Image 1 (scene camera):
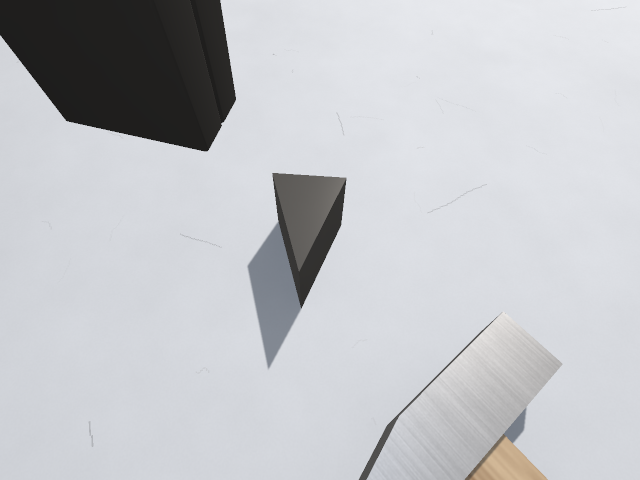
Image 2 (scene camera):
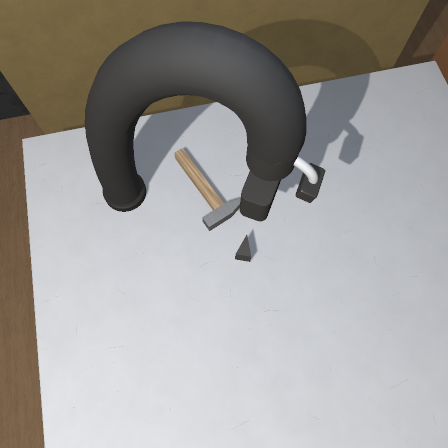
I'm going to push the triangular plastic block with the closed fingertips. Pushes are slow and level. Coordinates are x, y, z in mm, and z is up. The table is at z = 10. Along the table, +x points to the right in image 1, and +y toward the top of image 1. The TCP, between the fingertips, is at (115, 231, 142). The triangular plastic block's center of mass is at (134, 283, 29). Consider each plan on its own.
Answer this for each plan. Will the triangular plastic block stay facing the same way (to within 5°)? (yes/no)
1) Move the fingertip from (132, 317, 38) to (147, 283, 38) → no
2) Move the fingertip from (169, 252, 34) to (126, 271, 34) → no
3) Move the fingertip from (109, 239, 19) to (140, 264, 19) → no
